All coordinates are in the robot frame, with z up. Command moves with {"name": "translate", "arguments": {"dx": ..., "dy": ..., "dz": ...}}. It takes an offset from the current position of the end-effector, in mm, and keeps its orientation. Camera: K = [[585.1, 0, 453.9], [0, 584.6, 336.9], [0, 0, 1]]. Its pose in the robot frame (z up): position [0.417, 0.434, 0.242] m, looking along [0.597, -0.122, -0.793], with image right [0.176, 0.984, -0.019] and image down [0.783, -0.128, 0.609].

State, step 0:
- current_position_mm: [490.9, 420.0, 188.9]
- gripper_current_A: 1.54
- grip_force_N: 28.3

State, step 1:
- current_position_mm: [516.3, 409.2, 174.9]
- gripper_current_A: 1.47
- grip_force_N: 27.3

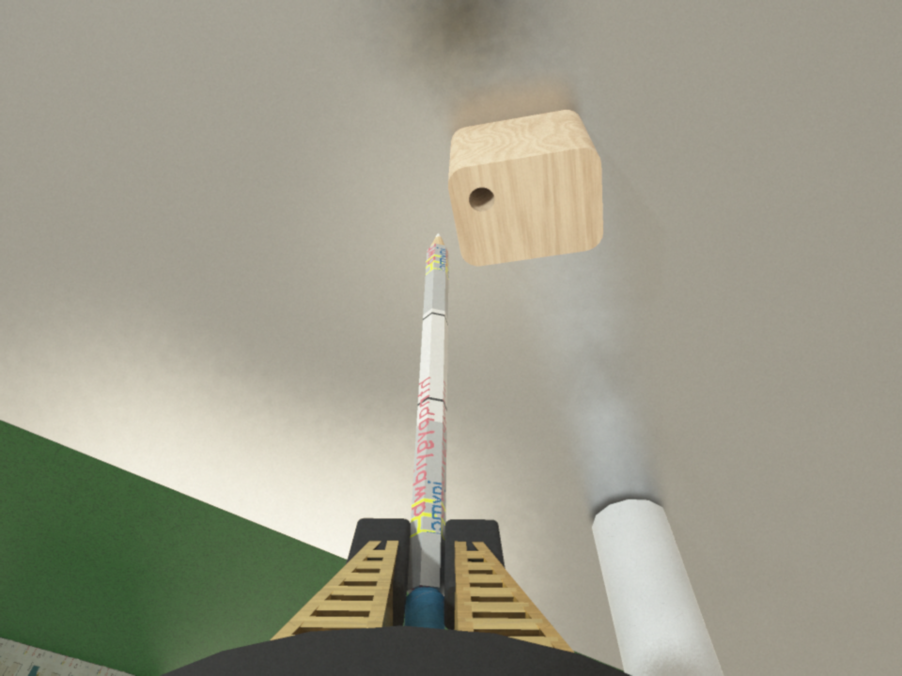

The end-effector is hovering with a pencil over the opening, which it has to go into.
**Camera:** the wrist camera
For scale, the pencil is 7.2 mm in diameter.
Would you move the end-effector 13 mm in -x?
{"name": "translate", "arguments": {"dx": -13.0, "dy": 0.0, "dz": 0.0}}

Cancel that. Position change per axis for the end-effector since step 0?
[25.4, -10.8, -14.0]
